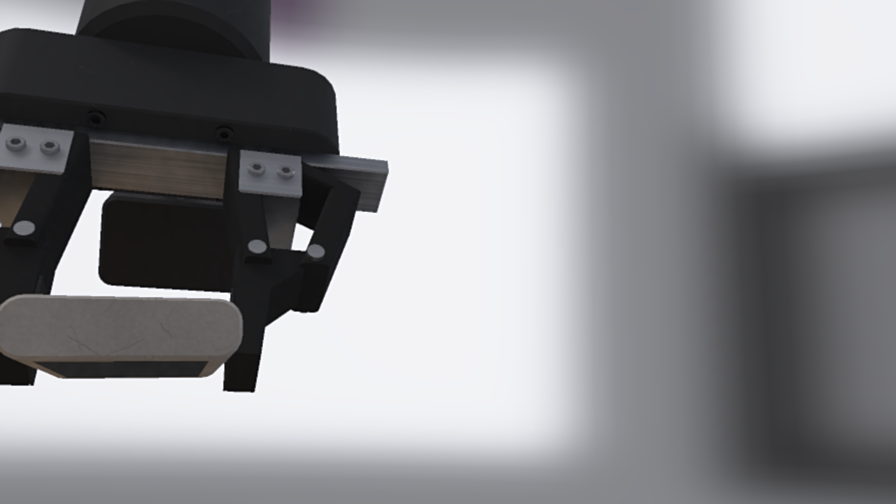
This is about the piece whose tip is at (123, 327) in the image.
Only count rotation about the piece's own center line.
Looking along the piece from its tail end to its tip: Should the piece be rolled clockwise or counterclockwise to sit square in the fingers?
Counterclockwise
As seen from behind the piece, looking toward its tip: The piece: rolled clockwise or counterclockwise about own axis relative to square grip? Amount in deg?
Clockwise, 3°
